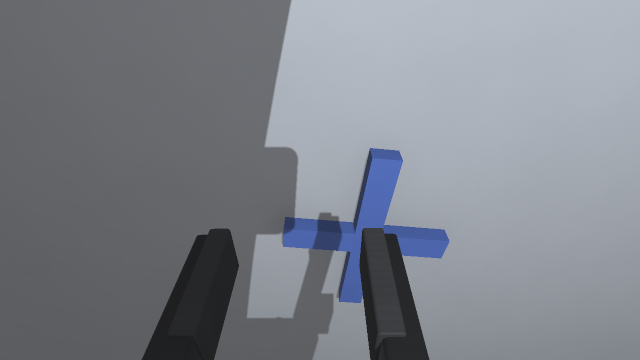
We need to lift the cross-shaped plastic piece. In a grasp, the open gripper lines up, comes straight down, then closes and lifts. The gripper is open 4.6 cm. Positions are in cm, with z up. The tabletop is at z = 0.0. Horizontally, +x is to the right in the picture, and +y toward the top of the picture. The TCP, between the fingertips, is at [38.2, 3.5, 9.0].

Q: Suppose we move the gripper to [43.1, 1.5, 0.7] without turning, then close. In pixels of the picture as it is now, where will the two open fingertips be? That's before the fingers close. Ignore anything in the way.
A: [348, 170] and [423, 169]

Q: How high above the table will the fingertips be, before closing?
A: 0.7 cm

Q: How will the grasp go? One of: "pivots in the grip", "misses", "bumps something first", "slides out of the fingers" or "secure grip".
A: secure grip
